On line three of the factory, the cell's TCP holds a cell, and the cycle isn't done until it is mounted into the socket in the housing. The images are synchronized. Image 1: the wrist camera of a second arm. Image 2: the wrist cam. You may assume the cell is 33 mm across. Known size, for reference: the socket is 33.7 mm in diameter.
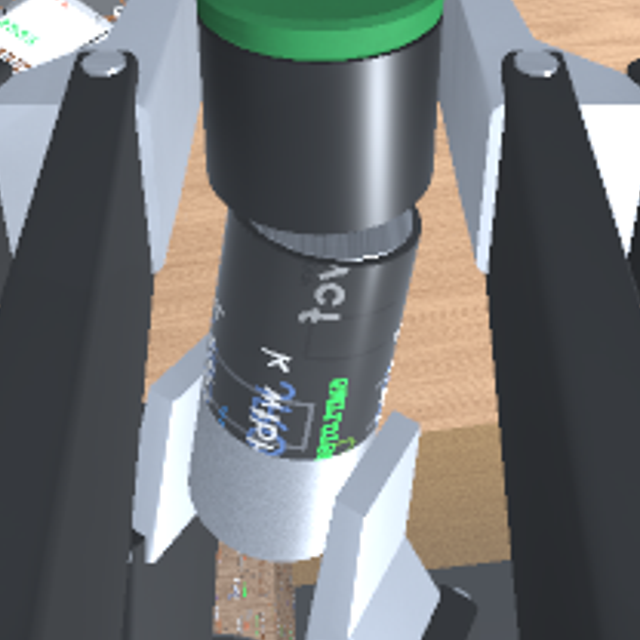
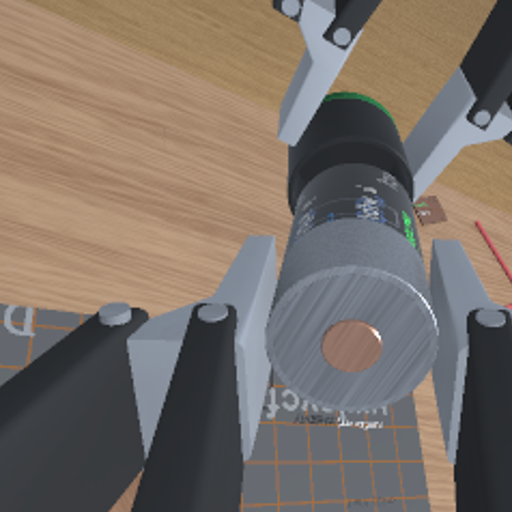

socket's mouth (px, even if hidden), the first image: (320,162)
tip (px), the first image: (326,204)
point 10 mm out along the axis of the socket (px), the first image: (320,212)
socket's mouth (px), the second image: (351,195)
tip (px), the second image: (354,219)
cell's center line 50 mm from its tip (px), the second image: (352,313)
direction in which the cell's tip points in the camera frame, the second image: [-0.01, -0.43, 0.90]
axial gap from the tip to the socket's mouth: 9.9 mm
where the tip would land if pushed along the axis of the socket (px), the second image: (351,201)
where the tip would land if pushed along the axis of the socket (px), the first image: (326,155)
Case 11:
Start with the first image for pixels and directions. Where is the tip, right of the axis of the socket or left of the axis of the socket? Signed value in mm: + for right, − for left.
1.1
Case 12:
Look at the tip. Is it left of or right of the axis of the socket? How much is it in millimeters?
right, 1.1 mm
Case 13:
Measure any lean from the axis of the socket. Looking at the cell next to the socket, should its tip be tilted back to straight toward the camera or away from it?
Its tip should be tilted back toward the camera.
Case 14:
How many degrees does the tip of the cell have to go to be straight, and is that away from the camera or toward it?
5.8°, toward the camera
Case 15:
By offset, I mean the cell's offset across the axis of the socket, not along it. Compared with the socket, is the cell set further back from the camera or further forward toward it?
Further back
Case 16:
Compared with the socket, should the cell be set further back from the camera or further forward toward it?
Further forward
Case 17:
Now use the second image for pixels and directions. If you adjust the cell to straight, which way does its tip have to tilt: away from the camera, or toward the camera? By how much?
Toward the camera, 10.1 degrees
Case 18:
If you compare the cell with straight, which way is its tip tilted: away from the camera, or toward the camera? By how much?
Away from the camera, 10.1 degrees
